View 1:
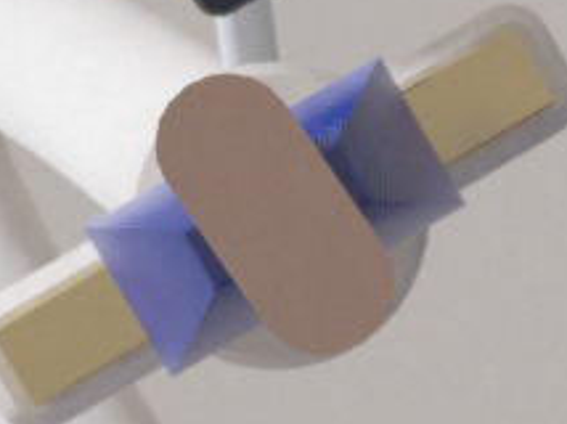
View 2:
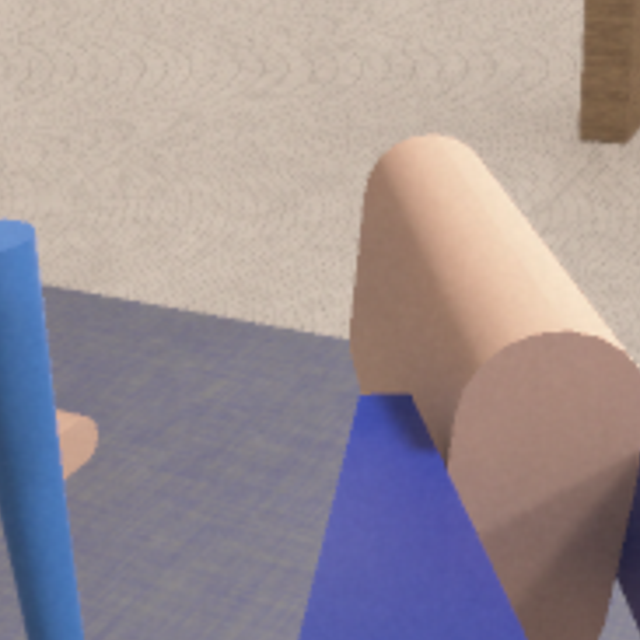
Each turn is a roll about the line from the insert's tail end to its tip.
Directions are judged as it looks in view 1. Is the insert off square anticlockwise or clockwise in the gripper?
Anticlockwise
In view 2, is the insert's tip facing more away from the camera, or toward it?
Away
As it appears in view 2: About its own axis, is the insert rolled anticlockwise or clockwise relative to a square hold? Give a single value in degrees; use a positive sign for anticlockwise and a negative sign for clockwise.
-4
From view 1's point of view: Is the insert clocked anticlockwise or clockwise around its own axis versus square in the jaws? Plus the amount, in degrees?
4 deg anticlockwise
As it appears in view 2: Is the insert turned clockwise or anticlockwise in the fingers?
Clockwise
